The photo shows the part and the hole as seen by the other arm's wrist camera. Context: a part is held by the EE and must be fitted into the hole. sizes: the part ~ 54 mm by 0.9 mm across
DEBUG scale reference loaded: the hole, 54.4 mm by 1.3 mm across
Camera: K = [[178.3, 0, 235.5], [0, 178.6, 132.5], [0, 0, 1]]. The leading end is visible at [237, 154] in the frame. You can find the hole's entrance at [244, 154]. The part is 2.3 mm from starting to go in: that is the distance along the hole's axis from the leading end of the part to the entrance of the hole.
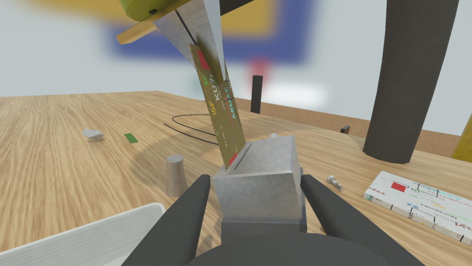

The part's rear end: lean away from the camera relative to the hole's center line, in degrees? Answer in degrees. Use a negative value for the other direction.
0

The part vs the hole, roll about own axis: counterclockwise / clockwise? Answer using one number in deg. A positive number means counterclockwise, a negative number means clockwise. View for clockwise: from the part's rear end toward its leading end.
0

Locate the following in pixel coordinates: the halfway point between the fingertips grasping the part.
[218, 83]

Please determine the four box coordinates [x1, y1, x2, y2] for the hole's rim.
[234, 143, 251, 169]

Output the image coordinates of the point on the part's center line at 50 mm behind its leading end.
[221, 96]

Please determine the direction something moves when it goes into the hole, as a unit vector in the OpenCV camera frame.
[0.25, 0.94, 0.22]

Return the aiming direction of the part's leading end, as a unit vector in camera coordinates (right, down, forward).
[0.25, 0.94, 0.22]

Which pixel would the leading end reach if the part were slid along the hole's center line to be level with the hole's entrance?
[238, 157]

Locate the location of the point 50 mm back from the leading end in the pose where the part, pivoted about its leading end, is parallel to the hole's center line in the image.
[221, 96]

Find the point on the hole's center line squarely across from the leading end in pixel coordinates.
[243, 152]
